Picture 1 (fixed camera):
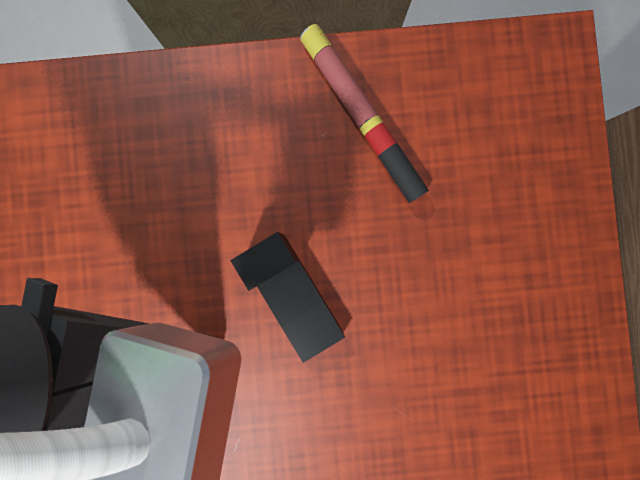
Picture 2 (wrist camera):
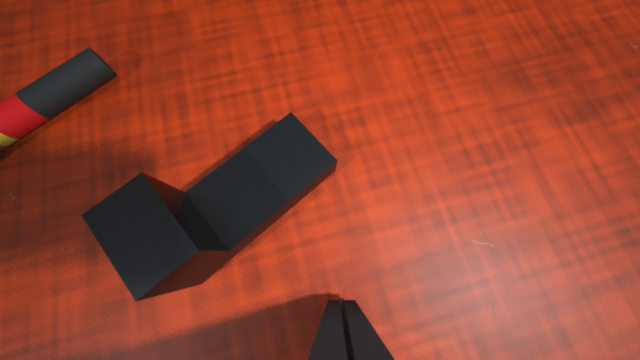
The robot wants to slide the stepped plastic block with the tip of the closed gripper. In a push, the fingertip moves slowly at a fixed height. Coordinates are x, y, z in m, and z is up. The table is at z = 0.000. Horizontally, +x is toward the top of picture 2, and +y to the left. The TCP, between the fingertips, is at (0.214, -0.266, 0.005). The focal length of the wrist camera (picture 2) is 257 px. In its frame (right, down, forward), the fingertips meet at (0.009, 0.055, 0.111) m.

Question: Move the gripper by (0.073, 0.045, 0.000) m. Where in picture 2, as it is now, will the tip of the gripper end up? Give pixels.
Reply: (248, 149)

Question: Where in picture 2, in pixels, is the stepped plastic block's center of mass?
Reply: (224, 206)

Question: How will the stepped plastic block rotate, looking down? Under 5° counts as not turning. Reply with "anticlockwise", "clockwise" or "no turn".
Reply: anticlockwise
